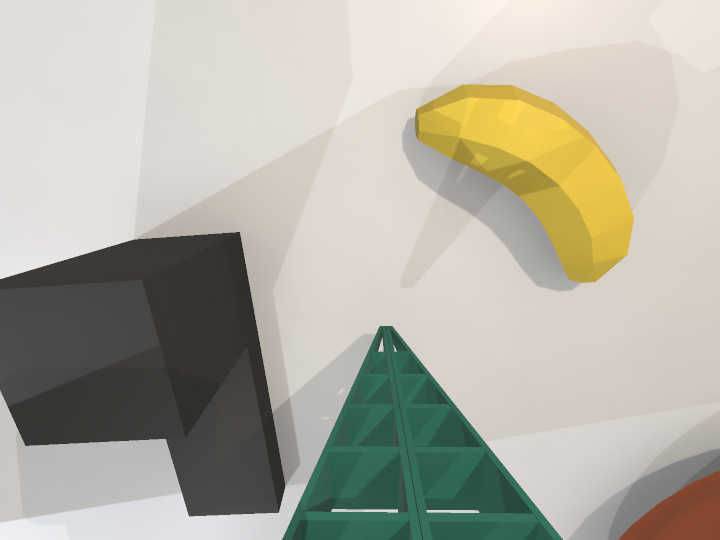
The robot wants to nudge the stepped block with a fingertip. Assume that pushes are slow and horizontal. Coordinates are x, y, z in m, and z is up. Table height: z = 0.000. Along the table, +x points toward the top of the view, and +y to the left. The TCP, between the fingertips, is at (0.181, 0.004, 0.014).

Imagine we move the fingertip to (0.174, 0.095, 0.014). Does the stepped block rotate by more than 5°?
No

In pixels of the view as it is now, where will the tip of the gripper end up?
(200, 343)

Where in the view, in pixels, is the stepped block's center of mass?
(180, 360)

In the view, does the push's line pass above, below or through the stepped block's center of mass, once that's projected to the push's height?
Through it

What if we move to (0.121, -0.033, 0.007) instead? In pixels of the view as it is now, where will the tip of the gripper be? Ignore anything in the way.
(451, 424)

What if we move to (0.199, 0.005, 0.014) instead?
(384, 297)

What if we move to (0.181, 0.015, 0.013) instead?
(363, 329)

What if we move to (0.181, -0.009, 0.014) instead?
(414, 330)

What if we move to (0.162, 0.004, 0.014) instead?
(385, 365)

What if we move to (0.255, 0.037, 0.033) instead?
(304, 171)
